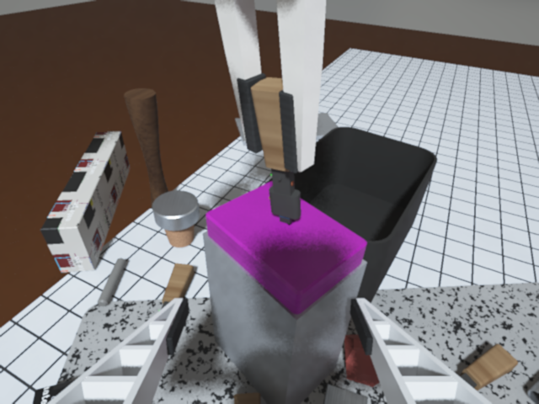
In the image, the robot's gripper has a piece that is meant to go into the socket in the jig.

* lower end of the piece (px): [286, 220]
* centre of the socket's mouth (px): [288, 220]
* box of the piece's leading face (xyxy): [279, 216, 293, 224]
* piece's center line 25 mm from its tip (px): [283, 178]
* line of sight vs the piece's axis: 49°
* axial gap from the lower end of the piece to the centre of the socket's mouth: 0.5 mm
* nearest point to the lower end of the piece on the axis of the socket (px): [288, 219]

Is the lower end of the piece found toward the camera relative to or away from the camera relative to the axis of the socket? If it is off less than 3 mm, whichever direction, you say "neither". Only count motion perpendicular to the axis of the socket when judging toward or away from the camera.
neither

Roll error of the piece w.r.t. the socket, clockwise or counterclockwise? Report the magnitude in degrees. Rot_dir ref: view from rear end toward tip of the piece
Unclear from this view: somewhere between 10° counterclockwise and 43° counterclockwise. I'd look again from closer, or from another side.

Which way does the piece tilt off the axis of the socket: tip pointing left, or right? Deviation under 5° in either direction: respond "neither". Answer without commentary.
right

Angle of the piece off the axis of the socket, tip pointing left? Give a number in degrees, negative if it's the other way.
-7

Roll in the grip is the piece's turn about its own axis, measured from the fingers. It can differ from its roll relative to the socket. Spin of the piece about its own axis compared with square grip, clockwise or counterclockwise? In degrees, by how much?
Unclear from this view: somewhere between 9° counterclockwise and 42° counterclockwise. I'd look again from closer, or from another side.
